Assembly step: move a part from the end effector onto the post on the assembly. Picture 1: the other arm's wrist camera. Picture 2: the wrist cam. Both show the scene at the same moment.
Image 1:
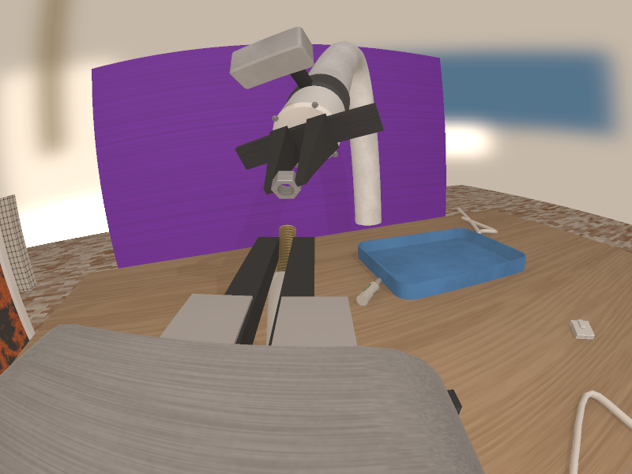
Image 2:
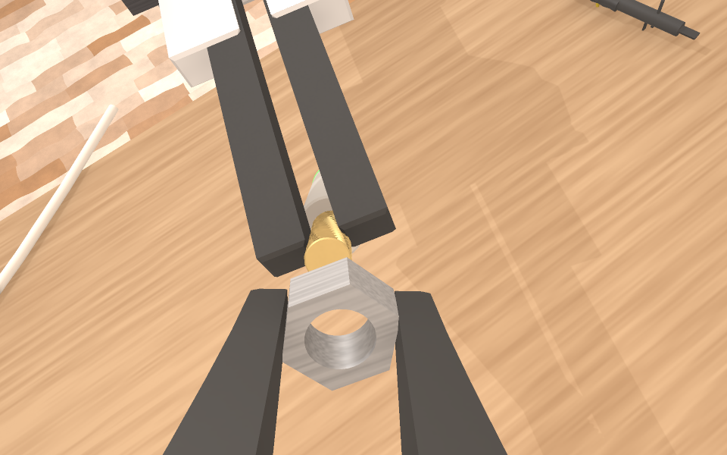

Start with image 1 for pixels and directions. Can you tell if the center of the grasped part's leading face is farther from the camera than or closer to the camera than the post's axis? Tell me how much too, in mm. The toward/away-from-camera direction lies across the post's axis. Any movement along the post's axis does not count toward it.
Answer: farther, 1.0 mm
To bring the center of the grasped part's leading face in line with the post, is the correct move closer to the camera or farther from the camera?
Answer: closer
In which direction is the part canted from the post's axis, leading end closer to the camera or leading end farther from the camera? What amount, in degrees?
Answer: closer, 10.8 degrees
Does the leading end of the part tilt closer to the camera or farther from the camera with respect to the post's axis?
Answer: closer
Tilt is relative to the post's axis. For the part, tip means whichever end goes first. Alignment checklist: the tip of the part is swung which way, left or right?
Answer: left
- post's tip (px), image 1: (287, 228)
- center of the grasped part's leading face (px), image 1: (285, 190)
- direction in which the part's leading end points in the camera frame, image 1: [-0.03, 0.80, -0.60]
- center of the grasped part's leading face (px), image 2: (338, 308)
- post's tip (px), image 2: (327, 260)
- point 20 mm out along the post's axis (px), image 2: (324, 294)
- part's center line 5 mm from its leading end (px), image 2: (339, 326)
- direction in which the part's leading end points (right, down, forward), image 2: [-0.08, -0.41, 0.91]
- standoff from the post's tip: 26.8 mm
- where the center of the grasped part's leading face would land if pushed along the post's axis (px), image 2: (340, 259)
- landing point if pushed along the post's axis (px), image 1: (283, 229)
